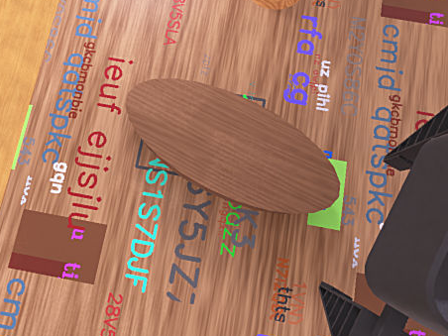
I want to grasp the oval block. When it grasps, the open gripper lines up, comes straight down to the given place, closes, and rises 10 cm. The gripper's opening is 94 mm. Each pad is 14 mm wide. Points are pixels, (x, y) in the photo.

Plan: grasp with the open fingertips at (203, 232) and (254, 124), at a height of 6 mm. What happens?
A finger hits the oval block on the way in.
